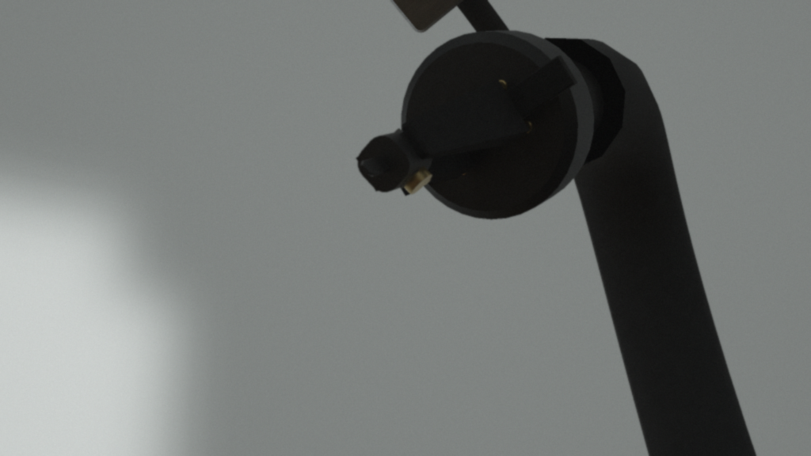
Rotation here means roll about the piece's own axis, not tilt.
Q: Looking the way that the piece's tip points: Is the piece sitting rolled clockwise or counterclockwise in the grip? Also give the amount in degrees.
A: 13° clockwise
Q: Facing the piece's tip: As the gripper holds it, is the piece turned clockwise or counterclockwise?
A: counterclockwise
